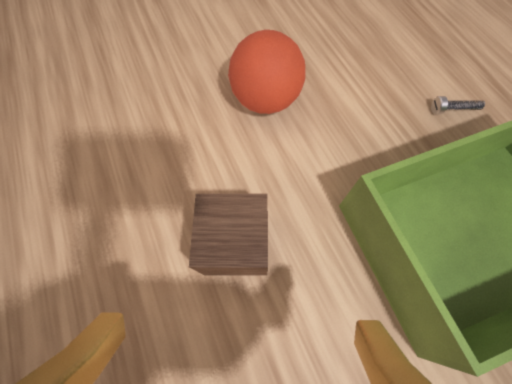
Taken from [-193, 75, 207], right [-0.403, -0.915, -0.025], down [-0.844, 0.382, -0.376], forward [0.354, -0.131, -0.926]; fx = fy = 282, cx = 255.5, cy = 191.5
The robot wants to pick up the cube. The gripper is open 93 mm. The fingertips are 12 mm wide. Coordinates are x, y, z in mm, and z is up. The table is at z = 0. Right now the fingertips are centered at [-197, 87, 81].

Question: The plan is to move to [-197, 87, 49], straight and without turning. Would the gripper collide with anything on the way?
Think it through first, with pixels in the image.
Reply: Path of the gripper's tip: [238, 329] to [243, 324]
Height above the table: 81 mm to 49 mm
Nothing is in the way.
Answer: No.

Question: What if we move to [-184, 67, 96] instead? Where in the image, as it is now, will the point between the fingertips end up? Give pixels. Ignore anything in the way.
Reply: [272, 275]

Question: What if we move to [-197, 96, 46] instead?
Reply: [227, 332]

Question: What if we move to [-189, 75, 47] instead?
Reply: [259, 299]

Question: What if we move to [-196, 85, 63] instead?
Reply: [245, 323]
